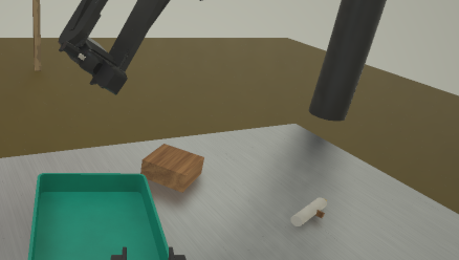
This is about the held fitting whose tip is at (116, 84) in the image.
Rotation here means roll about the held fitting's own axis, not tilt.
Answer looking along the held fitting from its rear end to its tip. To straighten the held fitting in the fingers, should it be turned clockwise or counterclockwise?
counterclockwise
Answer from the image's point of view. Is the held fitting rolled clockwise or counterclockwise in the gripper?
counterclockwise
